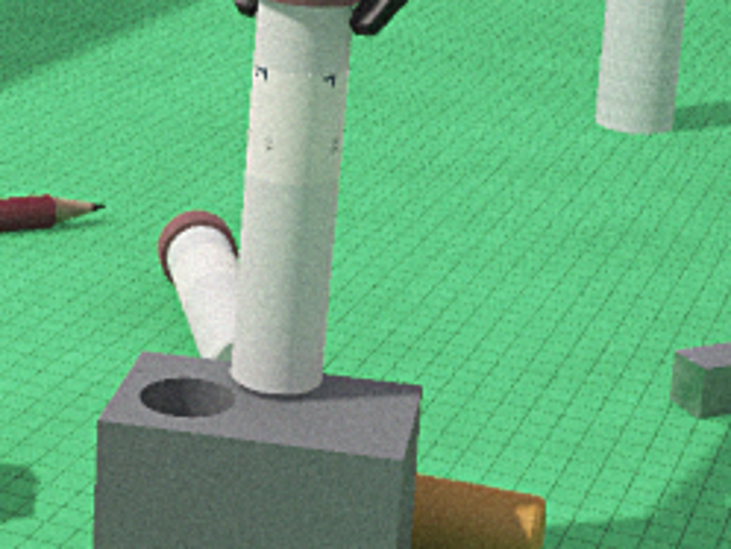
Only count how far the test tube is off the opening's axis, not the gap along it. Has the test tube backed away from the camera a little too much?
Yes
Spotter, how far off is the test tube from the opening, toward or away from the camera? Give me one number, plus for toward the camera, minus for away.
-13 mm
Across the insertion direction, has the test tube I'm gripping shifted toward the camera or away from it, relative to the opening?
It has shifted away from the camera.
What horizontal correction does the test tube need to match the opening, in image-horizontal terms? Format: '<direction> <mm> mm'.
left 24 mm
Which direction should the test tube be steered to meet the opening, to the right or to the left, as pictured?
It should be steered to the left.
